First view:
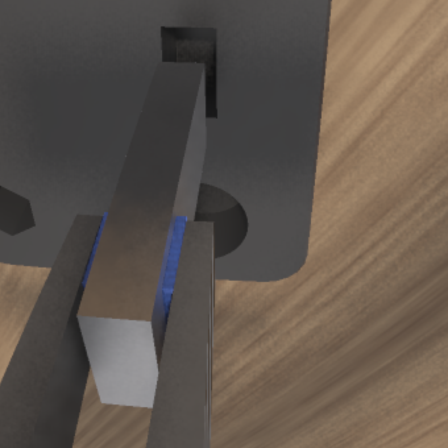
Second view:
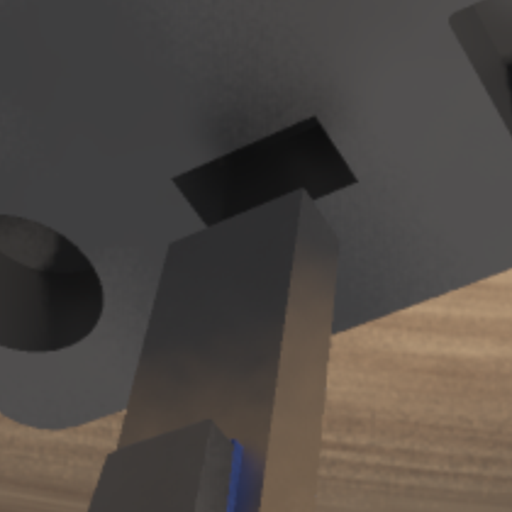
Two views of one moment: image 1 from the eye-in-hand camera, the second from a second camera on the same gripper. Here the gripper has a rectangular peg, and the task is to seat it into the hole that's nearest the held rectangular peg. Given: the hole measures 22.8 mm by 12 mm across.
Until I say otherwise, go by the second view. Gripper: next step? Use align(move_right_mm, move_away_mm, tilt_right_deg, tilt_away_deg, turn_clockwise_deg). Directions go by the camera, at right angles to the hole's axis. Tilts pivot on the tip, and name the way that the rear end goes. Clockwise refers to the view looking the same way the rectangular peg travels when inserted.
align(-0.1, -0.2, 0, 0, 0)
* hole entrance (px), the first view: (189, 73)
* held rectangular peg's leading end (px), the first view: (183, 105)
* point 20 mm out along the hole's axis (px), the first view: (177, 124)
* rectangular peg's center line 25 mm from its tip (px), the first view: (164, 182)
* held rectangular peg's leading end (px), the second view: (253, 241)
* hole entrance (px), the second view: (263, 180)
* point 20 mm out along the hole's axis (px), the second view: (246, 275)
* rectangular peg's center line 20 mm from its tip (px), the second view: (234, 350)
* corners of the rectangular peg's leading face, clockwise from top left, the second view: (169, 243), (303, 187), (339, 240), (207, 292)
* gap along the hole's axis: 13 mm
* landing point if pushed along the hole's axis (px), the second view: (264, 181)
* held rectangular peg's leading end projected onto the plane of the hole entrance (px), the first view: (190, 74)
